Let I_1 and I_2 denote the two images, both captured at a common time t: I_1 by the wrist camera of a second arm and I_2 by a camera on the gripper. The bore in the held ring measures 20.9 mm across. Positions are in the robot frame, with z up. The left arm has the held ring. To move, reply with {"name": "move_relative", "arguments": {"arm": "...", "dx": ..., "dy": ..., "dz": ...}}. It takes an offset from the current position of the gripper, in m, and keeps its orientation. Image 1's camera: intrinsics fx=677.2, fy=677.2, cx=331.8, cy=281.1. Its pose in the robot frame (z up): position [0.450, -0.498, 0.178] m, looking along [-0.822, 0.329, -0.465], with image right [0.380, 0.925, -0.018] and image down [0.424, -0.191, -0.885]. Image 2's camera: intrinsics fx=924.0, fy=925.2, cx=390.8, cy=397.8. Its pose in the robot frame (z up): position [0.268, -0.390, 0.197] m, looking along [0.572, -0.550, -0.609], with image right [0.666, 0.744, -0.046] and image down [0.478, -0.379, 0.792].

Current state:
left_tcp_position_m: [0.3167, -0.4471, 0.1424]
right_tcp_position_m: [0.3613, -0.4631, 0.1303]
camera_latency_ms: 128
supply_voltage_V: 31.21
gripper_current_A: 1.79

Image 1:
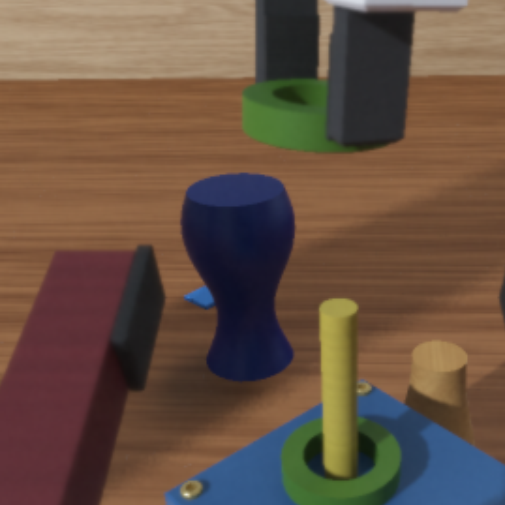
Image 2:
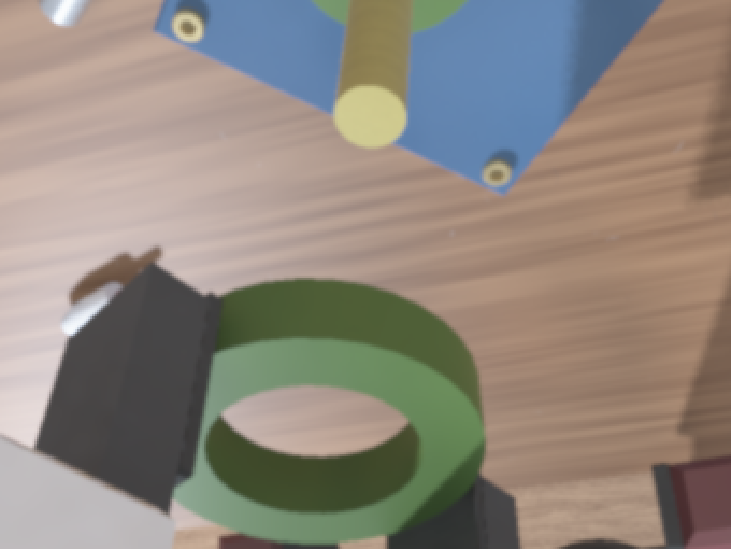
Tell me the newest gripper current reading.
1.79 A
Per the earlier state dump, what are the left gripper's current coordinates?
[0.3167, -0.4471, 0.1424]
